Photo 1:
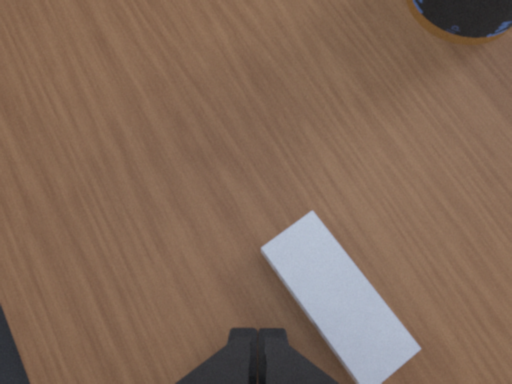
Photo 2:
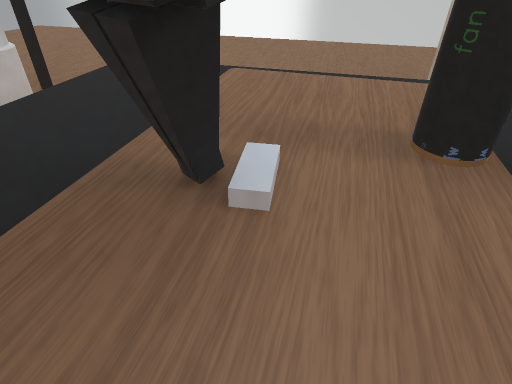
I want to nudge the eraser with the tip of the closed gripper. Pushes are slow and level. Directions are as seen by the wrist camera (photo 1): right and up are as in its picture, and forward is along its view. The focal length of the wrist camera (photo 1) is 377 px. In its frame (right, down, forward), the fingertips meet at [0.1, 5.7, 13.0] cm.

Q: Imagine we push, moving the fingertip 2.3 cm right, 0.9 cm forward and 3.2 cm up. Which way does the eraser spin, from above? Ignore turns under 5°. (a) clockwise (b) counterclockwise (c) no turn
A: a
